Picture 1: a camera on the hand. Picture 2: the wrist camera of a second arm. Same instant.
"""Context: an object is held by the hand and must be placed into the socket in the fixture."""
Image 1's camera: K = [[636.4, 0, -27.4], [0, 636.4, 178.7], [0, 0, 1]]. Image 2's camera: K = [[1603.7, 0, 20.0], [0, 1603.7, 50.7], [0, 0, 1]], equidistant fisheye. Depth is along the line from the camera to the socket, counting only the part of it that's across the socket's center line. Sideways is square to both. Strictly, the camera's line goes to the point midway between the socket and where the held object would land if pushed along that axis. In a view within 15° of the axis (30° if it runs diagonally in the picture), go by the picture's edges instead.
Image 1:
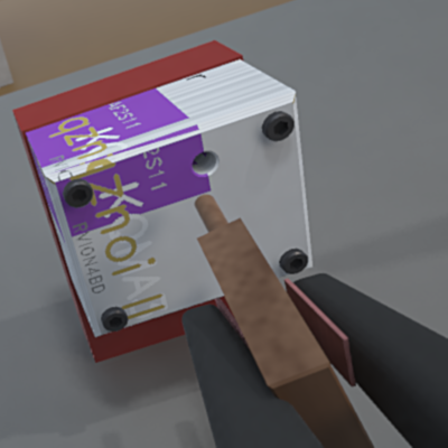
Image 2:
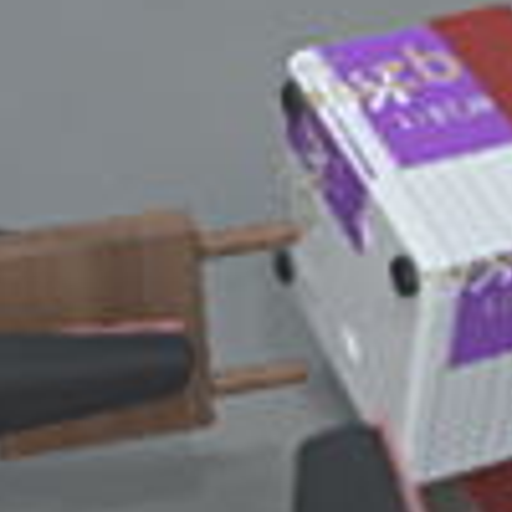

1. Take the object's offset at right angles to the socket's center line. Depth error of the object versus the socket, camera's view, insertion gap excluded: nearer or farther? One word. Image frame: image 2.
farther
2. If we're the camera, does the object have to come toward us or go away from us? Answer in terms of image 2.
toward us
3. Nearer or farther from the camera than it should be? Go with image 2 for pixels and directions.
farther
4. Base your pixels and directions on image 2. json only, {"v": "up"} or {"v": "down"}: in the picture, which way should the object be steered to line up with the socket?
{"v": "up"}
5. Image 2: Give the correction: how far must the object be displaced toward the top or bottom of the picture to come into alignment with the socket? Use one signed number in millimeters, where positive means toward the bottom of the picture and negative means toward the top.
-0.6 mm
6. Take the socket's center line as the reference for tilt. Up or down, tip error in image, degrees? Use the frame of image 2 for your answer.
Down 4°
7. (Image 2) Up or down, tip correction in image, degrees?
Up 4°
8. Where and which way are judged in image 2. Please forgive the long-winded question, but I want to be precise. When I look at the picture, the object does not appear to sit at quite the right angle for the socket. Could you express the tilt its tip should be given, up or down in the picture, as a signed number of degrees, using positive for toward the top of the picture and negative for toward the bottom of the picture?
+4°
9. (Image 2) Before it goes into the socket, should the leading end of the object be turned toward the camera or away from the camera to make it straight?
away
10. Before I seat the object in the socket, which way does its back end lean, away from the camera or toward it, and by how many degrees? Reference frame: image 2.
Away from the camera, by 7 degrees.
